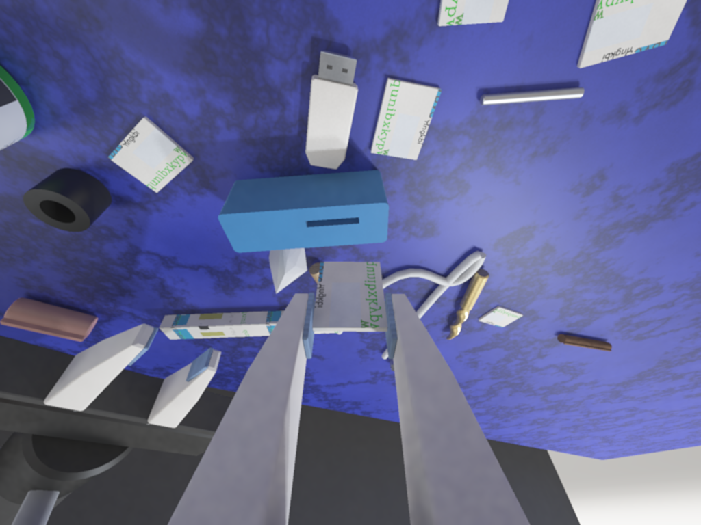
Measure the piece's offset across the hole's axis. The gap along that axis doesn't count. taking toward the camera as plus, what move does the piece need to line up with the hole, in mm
-1.3 mm
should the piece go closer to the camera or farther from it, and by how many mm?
farther from the camera, 1.3 mm
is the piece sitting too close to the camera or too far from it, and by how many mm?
too close to the camera, 1.3 mm
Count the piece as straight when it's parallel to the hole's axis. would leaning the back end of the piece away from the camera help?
yes
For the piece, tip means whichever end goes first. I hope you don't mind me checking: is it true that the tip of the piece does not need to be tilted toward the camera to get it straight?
No
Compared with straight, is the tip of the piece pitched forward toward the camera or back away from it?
The tip is pitched back away from the camera.
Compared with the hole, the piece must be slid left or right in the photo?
Left
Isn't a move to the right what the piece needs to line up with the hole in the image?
No
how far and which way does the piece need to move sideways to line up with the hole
7.2 mm left
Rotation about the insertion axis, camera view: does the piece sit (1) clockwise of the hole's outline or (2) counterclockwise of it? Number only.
1
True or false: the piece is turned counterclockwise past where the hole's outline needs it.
False
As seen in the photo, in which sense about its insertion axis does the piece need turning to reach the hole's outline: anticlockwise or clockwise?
anticlockwise
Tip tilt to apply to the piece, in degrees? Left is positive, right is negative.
+3°
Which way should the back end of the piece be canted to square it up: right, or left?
It should be canted right.
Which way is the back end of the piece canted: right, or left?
It's canted left.
